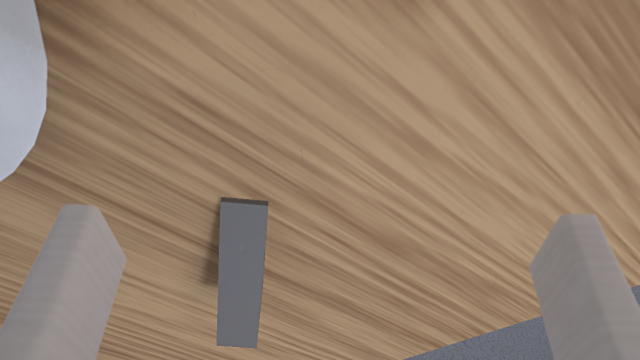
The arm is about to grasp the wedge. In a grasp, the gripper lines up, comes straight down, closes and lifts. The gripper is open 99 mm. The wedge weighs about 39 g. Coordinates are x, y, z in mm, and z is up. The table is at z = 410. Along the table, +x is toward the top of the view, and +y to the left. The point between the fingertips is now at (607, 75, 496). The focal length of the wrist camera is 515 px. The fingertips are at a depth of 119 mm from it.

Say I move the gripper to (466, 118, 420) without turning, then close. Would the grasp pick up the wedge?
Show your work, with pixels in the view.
Open fingertips: (154, 261) and (338, 265)
Their height above the table: 10 mm
Way in: clear.
The fingers overlap it by 17 mm from their tips.
Width at the pads: 24 mm
Once gripped, the pads press on it head-on.
Weight: about 39 g
Center of mass: (241, 280), 12 mm horizontally from the middle of where it's gripped
The pads can hold that.
Answer: Yes.

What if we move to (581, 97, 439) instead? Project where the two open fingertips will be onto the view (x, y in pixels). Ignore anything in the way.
(119, 136) and (408, 141)
